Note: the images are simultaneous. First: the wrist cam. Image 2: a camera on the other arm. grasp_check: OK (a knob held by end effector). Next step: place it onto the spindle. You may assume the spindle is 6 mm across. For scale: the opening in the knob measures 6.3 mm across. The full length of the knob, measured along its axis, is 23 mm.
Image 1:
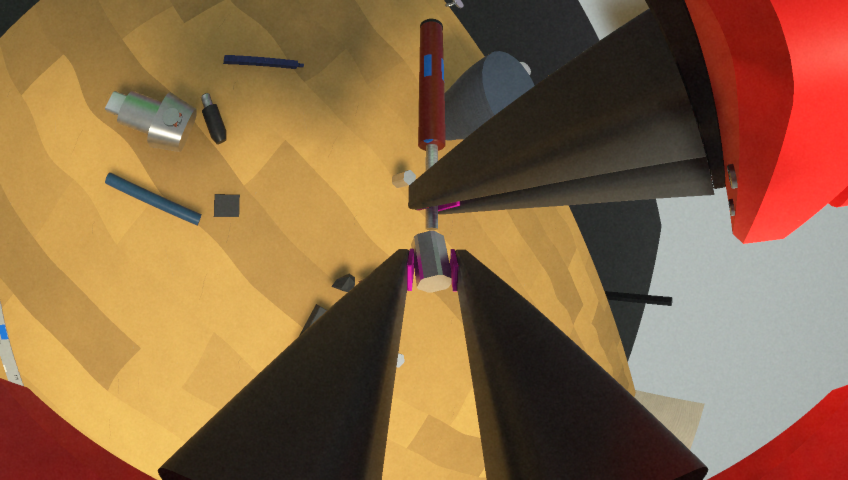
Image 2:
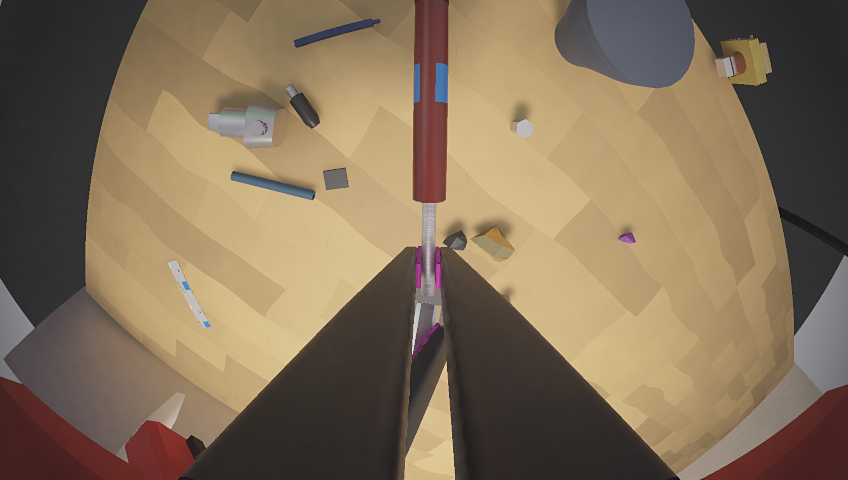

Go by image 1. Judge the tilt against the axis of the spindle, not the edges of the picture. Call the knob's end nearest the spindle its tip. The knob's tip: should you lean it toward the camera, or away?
toward
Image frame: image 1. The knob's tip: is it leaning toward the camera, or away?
away
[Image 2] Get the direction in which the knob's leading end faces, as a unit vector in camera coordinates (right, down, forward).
[0.17, -0.97, 0.17]
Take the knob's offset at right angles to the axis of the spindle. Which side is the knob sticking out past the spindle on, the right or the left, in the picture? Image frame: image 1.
left
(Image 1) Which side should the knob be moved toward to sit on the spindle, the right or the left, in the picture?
right
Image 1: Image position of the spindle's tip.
(431, 228)
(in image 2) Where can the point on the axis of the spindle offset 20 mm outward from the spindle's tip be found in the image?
(427, 330)
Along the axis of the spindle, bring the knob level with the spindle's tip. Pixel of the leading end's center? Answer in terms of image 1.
(427, 229)
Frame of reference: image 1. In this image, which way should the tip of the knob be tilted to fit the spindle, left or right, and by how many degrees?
Right, 8 degrees
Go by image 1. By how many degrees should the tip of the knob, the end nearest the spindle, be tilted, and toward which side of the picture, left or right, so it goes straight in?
8° to the right
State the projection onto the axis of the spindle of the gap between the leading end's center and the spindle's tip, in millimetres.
5.4
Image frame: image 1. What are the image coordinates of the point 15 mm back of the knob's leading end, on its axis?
(432, 268)
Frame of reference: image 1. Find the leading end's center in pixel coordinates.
(427, 240)
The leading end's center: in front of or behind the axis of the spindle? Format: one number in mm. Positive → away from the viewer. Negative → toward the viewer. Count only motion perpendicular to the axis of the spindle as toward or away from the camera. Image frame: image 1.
0.3
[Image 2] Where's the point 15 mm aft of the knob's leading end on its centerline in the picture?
(419, 334)
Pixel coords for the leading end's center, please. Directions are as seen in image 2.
(424, 302)
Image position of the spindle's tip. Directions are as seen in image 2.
(427, 293)
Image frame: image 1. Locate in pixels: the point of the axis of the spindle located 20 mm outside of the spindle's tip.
(431, 271)
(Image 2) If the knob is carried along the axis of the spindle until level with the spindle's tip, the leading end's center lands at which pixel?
(424, 292)
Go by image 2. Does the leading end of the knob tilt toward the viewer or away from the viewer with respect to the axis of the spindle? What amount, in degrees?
26° away
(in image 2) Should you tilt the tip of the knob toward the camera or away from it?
toward
